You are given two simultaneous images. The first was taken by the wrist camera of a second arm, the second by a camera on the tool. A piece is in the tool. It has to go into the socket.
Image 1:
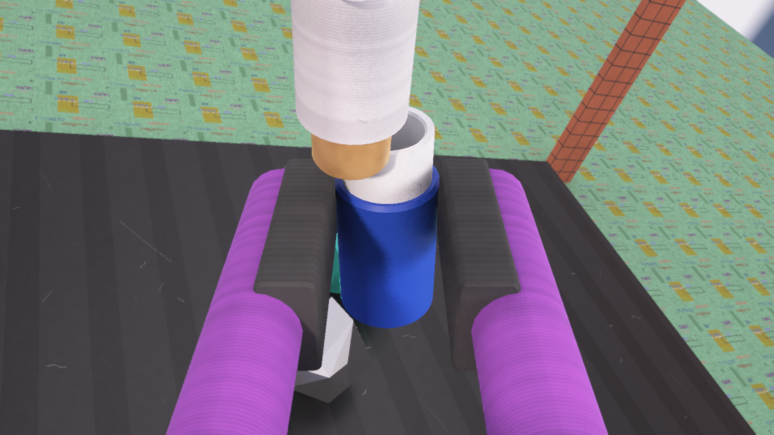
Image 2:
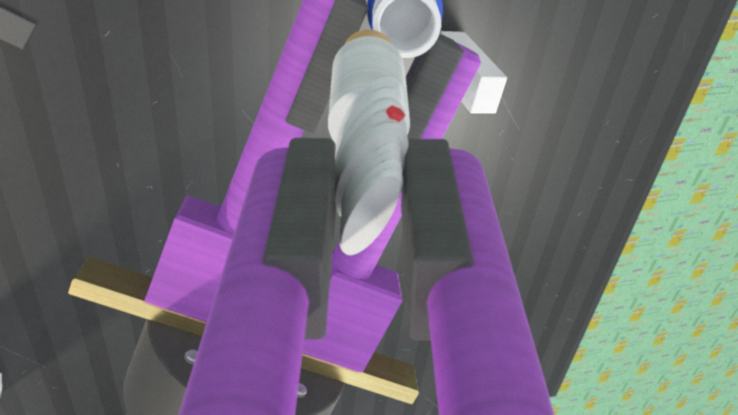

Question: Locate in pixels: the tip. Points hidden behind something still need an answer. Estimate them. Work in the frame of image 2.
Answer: (368, 52)
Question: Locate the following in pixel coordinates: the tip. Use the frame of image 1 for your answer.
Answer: (350, 154)
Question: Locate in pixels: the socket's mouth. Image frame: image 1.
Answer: (386, 127)
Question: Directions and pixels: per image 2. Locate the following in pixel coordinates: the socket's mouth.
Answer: (406, 24)
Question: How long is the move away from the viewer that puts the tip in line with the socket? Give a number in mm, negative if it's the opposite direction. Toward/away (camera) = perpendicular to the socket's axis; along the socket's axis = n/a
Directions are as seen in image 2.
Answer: -5.8
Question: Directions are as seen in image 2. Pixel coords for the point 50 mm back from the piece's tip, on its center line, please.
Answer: (369, 170)
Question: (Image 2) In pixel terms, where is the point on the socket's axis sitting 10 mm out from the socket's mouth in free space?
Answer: (408, 37)
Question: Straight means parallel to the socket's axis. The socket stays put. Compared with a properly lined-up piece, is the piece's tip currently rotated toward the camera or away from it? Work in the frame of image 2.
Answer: The tip is rotated 7° toward the camera.
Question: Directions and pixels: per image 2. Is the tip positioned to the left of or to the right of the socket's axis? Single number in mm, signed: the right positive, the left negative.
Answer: -10.0
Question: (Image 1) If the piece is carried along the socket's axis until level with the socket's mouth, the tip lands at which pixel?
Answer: (351, 160)
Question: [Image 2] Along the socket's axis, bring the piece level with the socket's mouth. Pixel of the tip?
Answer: (368, 50)
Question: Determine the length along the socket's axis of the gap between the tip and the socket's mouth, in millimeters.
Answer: 1.1 mm
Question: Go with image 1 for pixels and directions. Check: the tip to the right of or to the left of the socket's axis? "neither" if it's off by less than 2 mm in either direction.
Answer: left
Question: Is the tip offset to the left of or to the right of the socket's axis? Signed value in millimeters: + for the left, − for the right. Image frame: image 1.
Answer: +6.2
